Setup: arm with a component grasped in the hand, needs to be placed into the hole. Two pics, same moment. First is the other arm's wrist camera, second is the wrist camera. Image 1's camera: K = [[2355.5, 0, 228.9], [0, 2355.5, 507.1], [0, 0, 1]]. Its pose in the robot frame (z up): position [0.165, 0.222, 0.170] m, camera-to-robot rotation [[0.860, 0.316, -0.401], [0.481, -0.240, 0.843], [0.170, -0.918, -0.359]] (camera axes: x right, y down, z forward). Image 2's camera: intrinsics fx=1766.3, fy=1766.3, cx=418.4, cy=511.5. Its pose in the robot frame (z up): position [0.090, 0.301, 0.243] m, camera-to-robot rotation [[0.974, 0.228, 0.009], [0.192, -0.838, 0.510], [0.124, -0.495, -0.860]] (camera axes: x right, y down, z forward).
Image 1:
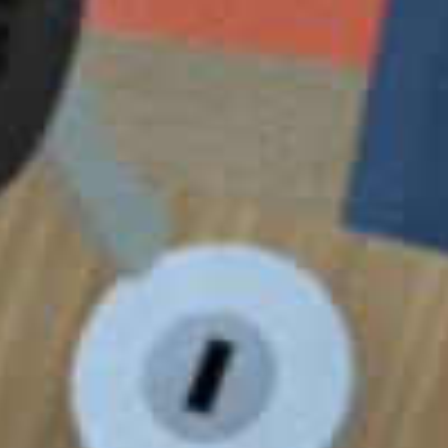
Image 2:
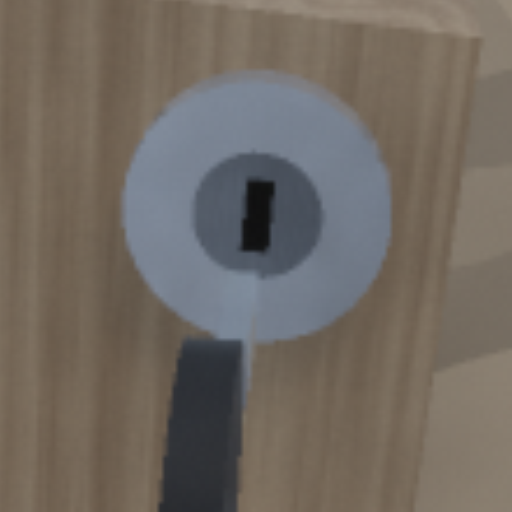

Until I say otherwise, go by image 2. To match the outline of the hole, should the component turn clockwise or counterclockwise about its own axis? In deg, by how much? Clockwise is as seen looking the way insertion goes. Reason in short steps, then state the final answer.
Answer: Across its tip, its midline runs from (227,298) to (257,300)
Matched to the hole, that would run from (227,297) to (257,301)
So it's rolled about 2° counterclockwise
=> 2° clockwise
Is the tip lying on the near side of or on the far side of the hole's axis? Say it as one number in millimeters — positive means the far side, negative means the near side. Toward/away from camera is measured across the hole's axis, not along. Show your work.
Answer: Image 2: tip at (242,299), hole at (257,216)
Image 1: tip at (145,250), hole at (209,376)
Let g be the gap along the axis, d the offset away from image 2's camera, and s the offset to the right in image 2
s ≈ 0.0 mm
In image 2 it looks 7.4 mm out along the axis: 0.3 g + 0.95 d = 7.4
In image 1 it looks 11.9 mm out along the axis: 0.38 g - 0.52 d - 0.77 s = 11.9
Solving: g = 29.3 mm, d = -1.5 mm
=> -1.5
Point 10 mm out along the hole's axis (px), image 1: (187,342)
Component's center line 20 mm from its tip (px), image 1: (85,156)
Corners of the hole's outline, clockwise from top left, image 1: (209,336), (236,344), (209,416), (182,408)
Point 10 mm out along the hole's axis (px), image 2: (252,247)
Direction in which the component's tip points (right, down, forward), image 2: [-0.03, -0.45, 0.89]
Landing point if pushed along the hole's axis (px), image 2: (259,201)
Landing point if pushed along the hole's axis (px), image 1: (216,361)
